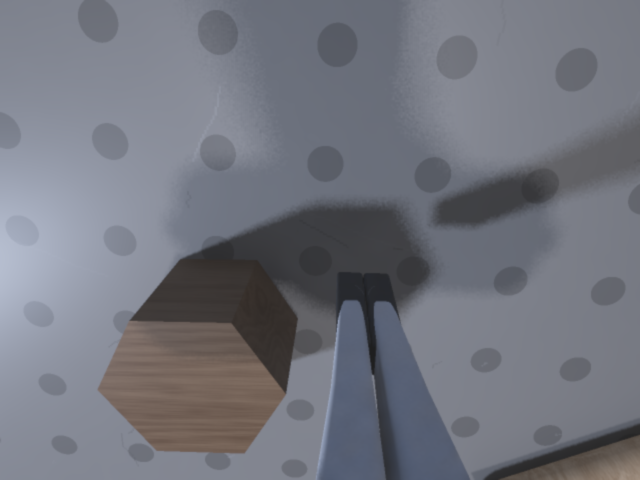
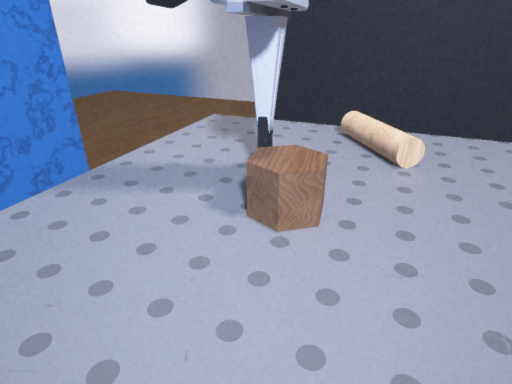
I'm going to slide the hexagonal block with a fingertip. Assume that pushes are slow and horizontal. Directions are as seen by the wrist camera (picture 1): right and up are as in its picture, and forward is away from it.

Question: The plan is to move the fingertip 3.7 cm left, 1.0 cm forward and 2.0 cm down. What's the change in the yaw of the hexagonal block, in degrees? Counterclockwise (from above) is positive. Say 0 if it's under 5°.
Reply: 0

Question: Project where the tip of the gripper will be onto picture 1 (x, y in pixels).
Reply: (249, 341)

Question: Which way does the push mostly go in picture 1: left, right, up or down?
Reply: left
